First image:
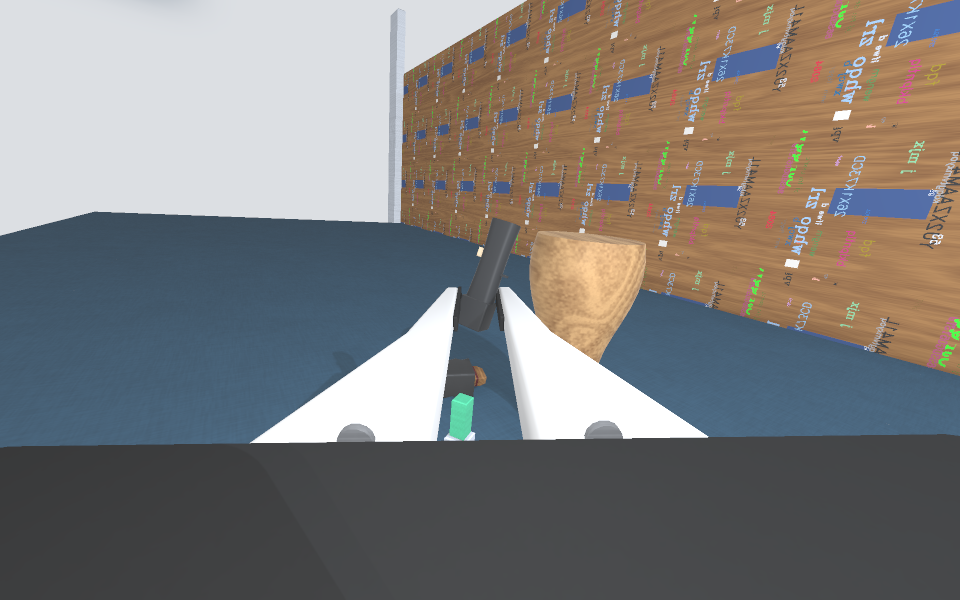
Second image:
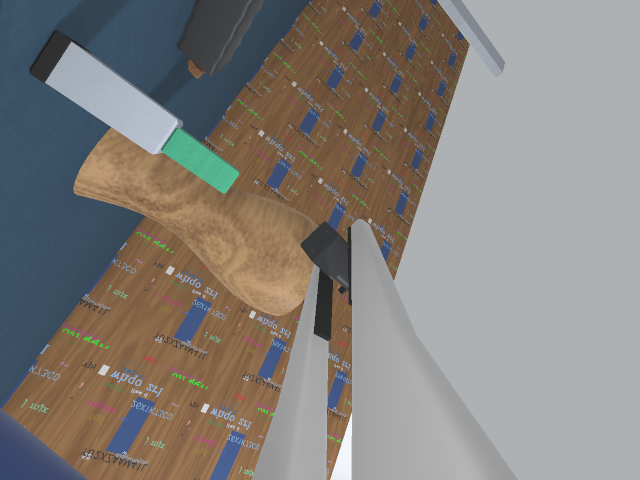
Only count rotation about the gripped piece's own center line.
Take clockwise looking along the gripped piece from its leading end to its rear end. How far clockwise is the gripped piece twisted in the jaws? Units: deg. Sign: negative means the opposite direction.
-23
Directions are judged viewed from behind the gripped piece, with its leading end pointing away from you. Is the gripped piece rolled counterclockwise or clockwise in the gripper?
clockwise
